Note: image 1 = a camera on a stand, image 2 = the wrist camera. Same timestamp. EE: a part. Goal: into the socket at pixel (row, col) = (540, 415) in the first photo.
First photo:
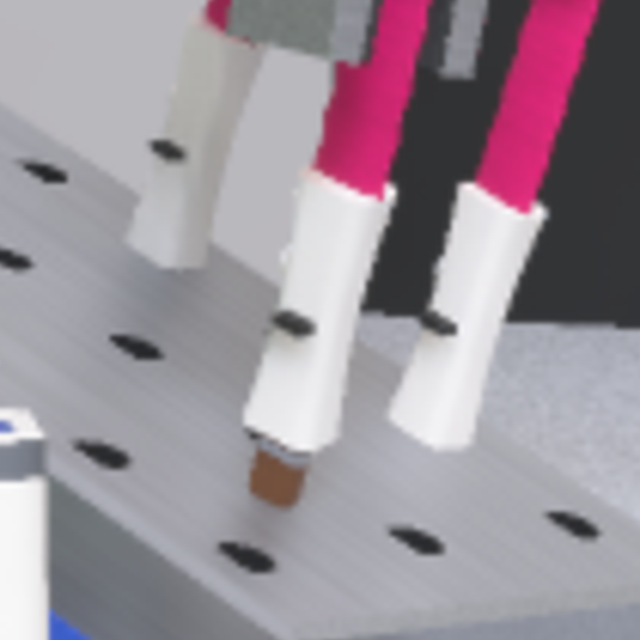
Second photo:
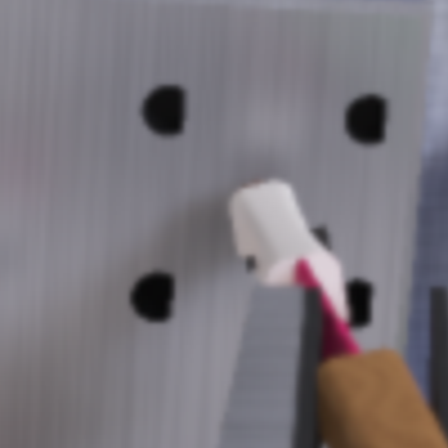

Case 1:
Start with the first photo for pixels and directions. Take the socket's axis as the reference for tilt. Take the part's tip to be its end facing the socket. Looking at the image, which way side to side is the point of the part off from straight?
Right

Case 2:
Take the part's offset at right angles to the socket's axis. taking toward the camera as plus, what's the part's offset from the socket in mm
+1 mm

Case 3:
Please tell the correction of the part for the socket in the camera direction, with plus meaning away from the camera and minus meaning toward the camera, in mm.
+1 mm

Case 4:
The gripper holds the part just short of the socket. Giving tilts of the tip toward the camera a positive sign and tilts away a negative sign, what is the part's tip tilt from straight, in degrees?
-6°

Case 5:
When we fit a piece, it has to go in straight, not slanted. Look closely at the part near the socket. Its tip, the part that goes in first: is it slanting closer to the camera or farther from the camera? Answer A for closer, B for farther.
B

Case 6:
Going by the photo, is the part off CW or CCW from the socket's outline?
It's off 13° CCW.

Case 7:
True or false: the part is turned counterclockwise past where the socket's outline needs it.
True
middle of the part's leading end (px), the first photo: (273, 498)
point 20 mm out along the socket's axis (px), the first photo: (467, 378)
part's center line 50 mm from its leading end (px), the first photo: (371, 84)
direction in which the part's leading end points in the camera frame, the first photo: [-0.24, 0.84, 0.50]
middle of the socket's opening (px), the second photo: (168, 110)
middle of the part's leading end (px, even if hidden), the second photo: (254, 202)
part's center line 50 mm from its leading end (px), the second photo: (327, 336)
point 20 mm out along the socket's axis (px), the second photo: (164, 150)
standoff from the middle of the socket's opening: 0 mm
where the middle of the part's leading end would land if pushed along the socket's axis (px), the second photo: (254, 201)
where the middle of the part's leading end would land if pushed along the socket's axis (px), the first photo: (272, 500)

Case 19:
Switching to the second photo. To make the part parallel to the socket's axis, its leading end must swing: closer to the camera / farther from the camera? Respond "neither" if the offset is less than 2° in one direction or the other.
neither

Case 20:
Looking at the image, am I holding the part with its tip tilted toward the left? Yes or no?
Yes

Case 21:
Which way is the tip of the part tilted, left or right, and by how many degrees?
Left, 7 degrees
